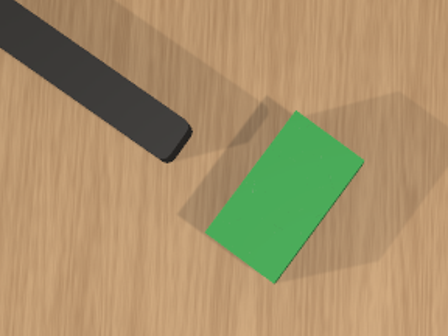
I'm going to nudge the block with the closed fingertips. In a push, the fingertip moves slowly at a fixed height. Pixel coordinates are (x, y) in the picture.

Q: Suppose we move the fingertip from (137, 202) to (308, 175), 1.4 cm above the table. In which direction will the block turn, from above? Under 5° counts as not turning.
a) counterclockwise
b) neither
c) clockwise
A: c
